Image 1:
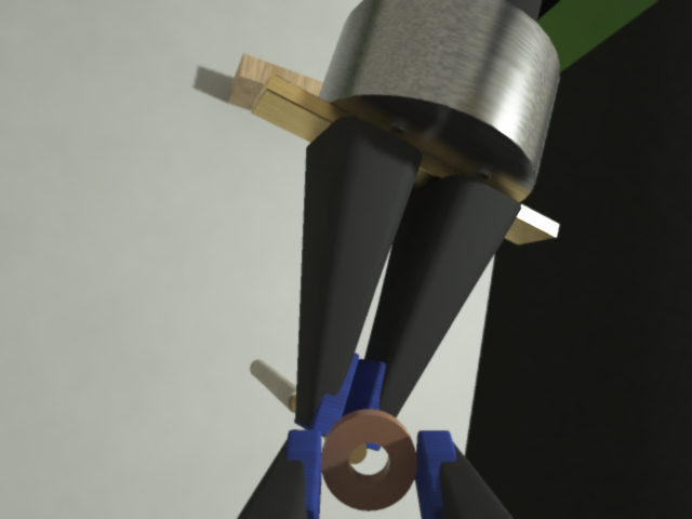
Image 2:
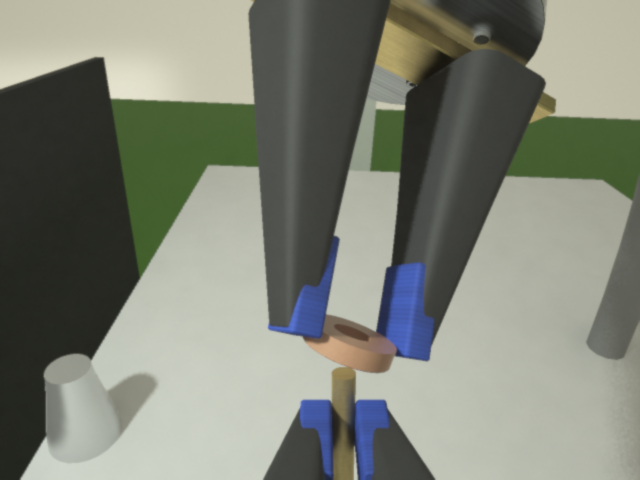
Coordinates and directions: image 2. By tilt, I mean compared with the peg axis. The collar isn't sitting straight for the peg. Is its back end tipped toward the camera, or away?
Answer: Away
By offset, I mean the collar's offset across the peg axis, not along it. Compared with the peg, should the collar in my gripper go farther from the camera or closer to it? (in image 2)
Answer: It should go farther from the camera.
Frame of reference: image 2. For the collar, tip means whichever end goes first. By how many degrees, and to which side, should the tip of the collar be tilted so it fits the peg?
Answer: 18.9° to the right
